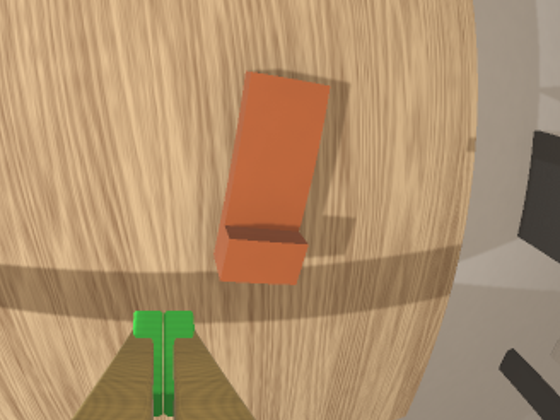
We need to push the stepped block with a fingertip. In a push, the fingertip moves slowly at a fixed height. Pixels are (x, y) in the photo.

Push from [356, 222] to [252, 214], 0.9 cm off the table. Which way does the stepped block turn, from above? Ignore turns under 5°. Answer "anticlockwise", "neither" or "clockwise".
clockwise
